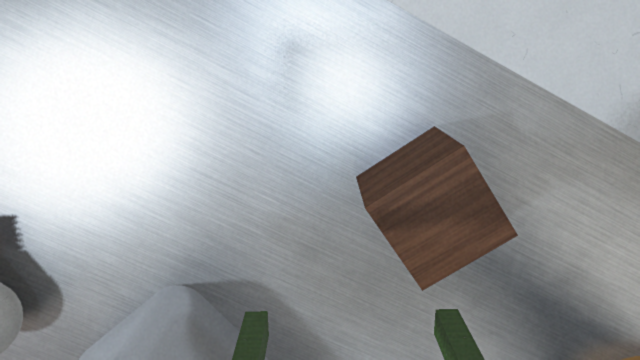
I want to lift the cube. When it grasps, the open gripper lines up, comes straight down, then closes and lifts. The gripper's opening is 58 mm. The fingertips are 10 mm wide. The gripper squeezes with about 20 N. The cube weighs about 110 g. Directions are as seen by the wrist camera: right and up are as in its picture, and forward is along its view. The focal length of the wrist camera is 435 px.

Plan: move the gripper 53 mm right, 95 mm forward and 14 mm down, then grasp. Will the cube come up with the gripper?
No.

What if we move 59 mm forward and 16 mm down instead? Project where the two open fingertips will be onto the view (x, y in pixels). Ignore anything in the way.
(283, 314) and (401, 313)

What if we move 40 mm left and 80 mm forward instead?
(211, 272) and (319, 271)

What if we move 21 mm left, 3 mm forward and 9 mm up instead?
(211, 293) and (372, 291)

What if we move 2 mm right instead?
(273, 321) and (438, 319)

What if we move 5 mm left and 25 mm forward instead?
(263, 301) and (405, 299)
